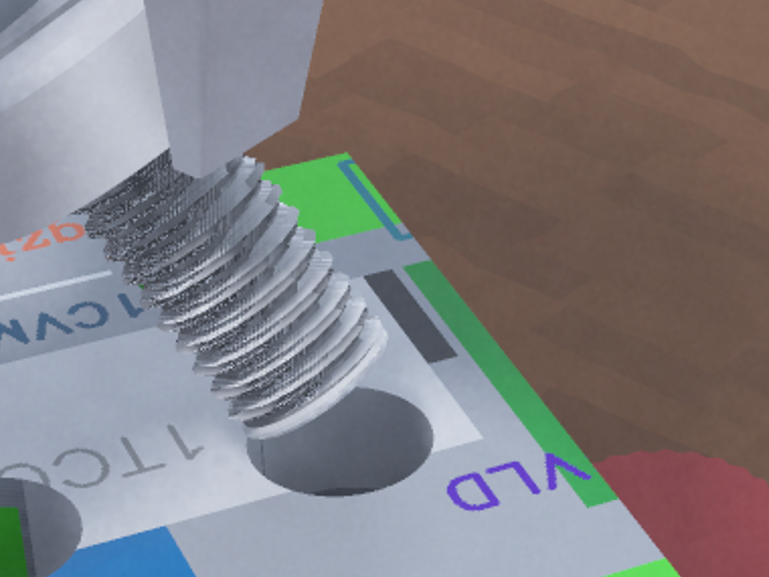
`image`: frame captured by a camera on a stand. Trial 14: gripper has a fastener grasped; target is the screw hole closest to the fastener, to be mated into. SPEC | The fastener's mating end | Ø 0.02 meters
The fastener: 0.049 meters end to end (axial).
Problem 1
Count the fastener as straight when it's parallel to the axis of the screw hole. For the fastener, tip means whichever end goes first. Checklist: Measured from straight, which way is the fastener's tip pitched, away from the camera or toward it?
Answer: The tip is pitched 15° toward the camera.

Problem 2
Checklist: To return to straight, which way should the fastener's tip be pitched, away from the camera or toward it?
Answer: The tip should be pitched 15° away from the camera.

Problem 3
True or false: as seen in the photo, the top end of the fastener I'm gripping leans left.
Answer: True

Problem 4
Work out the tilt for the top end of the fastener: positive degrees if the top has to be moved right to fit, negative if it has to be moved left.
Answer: +32°

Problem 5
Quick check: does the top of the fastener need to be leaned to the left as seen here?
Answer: No.

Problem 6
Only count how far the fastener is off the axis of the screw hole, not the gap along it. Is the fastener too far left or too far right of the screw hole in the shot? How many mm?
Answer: Left, 2 mm

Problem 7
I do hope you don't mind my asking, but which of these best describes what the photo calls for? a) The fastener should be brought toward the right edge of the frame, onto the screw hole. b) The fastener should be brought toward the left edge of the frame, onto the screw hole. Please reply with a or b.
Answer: a

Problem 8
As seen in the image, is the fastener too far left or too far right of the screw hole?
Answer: Too far left

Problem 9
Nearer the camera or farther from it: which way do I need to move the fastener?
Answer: Farther from it.

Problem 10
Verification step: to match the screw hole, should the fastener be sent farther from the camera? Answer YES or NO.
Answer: YES
